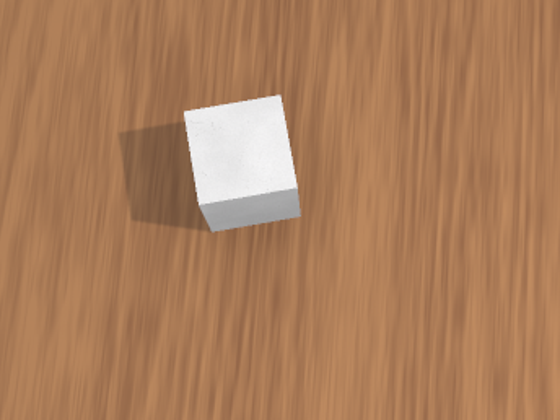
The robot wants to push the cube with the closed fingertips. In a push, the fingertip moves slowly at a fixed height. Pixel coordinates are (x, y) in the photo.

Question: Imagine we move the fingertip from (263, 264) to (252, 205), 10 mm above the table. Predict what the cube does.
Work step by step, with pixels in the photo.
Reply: In the photo, it goes mostly up.
The center of mass is at (244, 166). Projected to the push's height, it's at (247, 174).
The push's line passes through the center of mass.
Pushing up, through the center of mass, slides it with almost no turn.
Answer: It slides along with almost no turn.
